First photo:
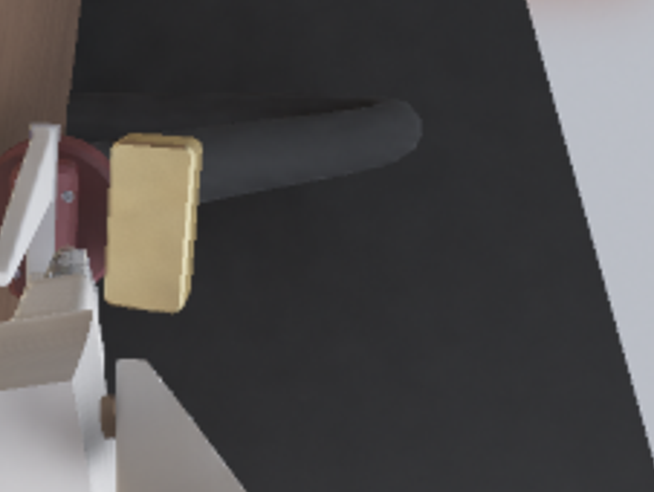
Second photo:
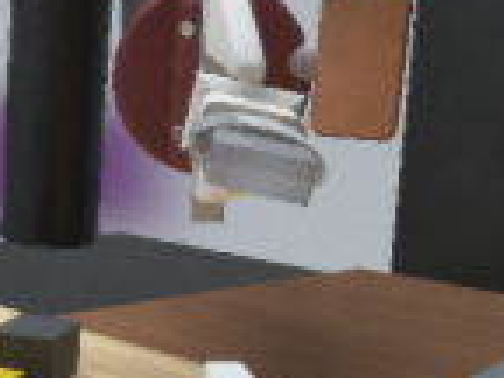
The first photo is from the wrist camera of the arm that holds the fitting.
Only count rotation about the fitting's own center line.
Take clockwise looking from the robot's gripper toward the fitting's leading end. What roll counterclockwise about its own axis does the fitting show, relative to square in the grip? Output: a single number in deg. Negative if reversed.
+10
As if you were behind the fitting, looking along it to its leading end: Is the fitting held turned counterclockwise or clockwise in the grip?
counterclockwise
